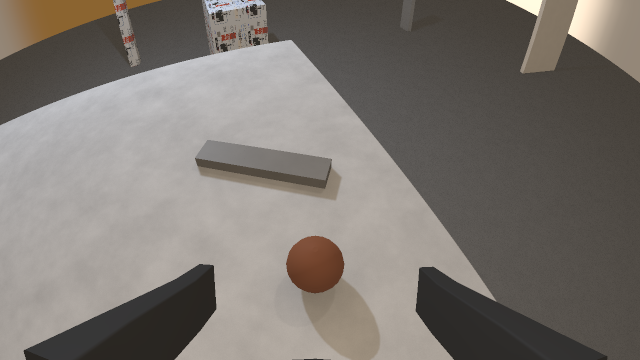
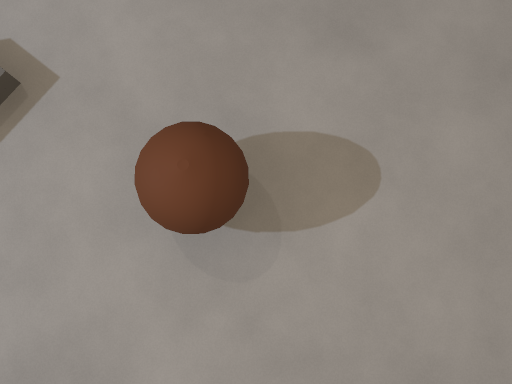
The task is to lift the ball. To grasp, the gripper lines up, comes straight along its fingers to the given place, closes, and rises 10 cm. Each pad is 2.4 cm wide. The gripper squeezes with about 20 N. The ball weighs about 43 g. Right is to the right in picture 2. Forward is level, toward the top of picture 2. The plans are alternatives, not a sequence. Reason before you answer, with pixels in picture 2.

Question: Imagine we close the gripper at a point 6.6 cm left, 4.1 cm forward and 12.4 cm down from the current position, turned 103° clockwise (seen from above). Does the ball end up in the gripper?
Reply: Open fingertips: [132, 105] and [289, 229]
Their height above the table: 1.7 cm
Way in: clear.
The fingers overlap it by 3.9 cm from their tips.
Width at the pads: 5.1 cm
Once gripped, the pads press on it head-on.
Weight: about 43 g
Center of mass: [192, 178]
The pads can hold that.
Answer: Yes.

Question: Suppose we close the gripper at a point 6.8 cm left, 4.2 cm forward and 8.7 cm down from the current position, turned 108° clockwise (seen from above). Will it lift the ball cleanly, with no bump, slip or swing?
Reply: Open fingertips: [108, 62] and [285, 227]
Their height above the table: 5.4 cm
Way in: clear.
The fingers overlap it by 0.8 cm from their tips.
They meet a corner or a slope.
That's too steep for friction to hold.
Answer: No
